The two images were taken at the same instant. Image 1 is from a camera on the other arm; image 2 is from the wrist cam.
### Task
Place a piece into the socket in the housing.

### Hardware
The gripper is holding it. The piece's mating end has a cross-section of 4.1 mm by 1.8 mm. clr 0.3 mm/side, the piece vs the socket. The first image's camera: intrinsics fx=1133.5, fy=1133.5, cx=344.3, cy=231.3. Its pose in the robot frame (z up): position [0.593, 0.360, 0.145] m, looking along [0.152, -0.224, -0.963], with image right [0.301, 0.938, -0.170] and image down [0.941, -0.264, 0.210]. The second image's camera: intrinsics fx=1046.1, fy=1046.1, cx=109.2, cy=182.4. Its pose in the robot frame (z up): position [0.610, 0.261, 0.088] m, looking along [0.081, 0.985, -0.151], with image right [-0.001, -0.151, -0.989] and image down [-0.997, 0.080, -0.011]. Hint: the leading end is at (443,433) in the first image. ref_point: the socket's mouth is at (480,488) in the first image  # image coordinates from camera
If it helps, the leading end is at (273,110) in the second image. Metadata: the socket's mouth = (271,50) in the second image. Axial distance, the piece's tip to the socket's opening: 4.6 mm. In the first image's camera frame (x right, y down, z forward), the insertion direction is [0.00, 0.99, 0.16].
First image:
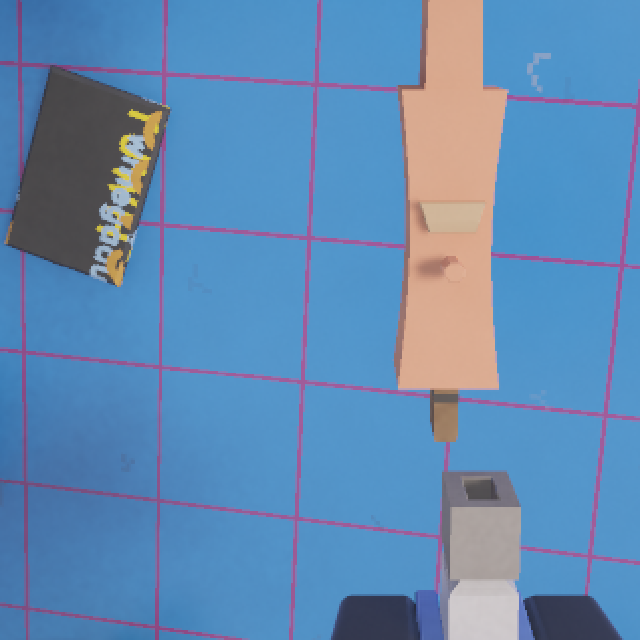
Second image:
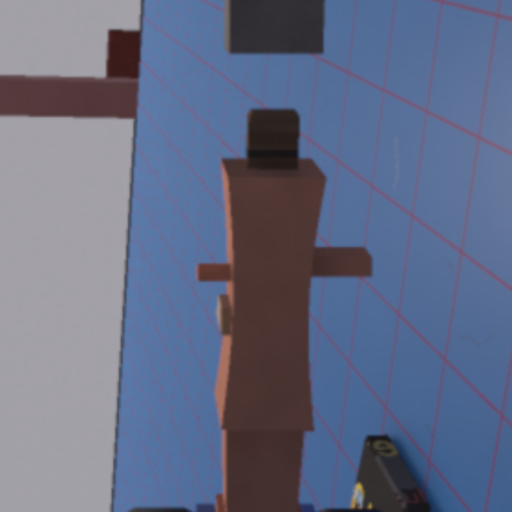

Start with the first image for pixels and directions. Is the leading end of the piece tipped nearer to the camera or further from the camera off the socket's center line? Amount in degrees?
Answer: Further, 1 deg
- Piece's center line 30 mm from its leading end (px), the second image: (261,444)
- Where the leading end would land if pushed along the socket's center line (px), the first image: (442,488)

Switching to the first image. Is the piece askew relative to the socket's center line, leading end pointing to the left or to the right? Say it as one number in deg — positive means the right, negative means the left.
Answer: 0
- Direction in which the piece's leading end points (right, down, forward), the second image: [0.00, -0.97, -0.23]
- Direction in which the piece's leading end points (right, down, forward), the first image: [0.00, 0.99, 0.17]
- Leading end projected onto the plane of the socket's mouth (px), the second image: (274,54)
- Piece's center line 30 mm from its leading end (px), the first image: (451,44)
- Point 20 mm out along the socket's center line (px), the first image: (485,238)
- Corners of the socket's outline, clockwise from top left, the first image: (461,477), (491,477), (499,500), (468,500)

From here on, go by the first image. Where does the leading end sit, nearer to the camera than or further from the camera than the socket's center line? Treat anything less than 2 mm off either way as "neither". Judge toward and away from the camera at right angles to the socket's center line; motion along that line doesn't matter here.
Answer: neither

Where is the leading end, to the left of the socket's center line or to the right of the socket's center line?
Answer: Left

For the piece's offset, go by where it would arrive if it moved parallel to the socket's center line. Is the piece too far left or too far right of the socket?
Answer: left
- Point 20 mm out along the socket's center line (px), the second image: (266,277)
